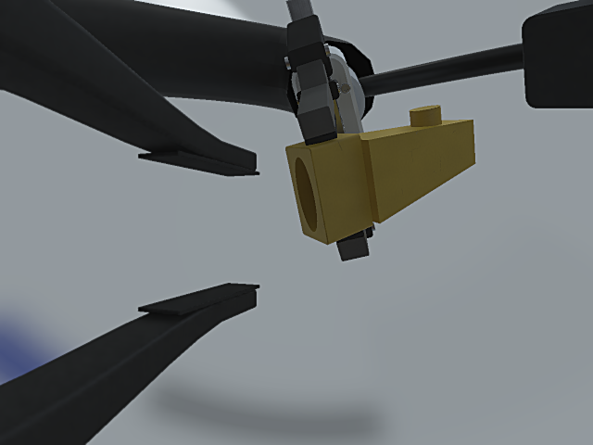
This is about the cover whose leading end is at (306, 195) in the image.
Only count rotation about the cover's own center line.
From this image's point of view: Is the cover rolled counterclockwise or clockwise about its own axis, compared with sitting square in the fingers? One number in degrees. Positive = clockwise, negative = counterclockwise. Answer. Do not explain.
-2

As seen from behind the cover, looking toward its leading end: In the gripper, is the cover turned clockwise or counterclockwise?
Clockwise
